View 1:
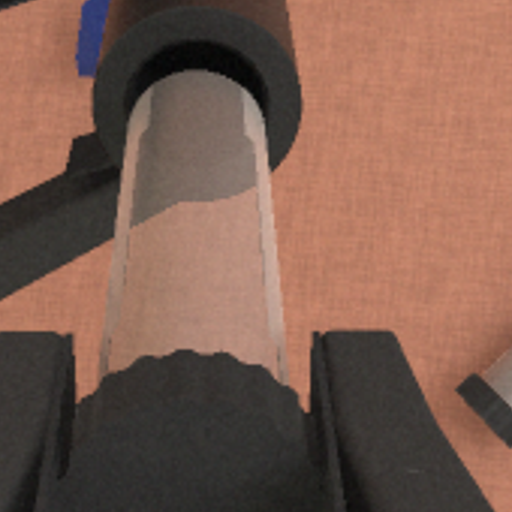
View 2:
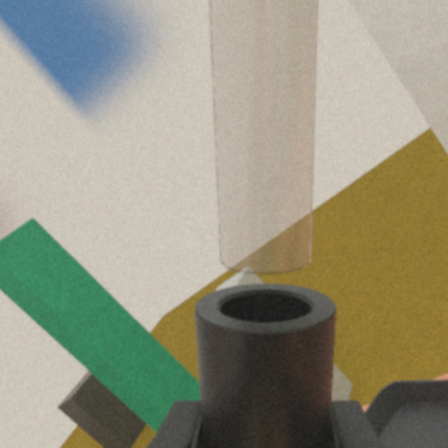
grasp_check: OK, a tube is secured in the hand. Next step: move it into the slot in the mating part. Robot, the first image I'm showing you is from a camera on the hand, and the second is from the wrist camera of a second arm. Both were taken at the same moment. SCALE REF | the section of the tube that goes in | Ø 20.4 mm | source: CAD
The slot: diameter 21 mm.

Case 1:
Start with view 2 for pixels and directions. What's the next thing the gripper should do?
It's lined up and straight, so slide it straight in.
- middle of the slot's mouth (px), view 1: [196, 108]
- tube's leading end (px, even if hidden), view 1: [196, 132]
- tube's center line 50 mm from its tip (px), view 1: [194, 299]
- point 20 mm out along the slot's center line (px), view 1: [196, 160]
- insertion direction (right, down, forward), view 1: [-0.01, -0.45, 0.89]
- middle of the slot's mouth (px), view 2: [265, 304]
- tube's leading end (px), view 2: [265, 263]
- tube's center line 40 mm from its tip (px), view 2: [264, 60]
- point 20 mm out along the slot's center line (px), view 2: [265, 216]
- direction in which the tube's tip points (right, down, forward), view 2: [0.00, 0.91, 0.43]
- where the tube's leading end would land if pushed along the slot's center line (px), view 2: [265, 304]
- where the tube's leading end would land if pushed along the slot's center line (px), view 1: [196, 108]
